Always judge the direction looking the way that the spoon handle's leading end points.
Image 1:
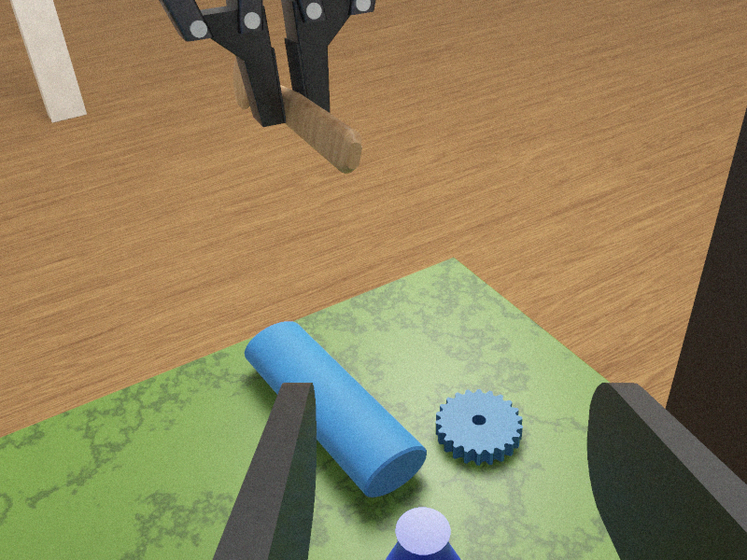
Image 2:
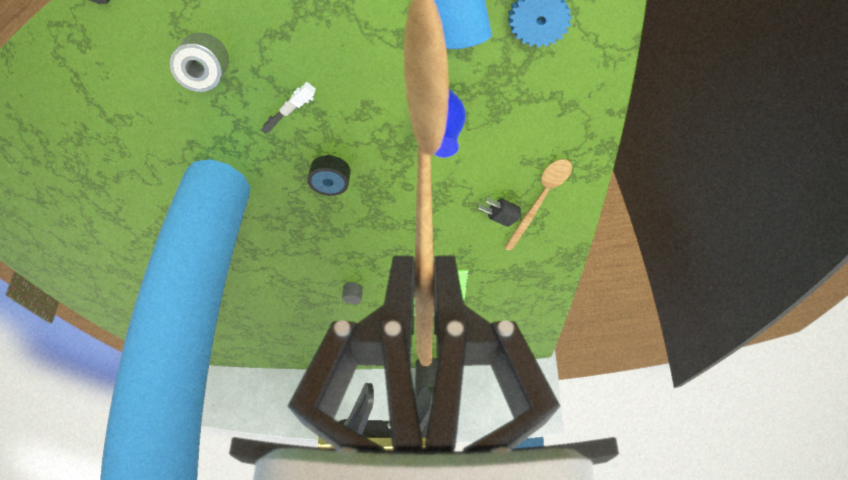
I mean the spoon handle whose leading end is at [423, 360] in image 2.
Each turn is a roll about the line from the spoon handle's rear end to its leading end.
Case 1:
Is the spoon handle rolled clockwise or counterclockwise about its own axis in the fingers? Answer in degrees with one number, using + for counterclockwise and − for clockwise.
+18
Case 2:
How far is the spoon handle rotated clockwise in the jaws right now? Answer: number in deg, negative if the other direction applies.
-18
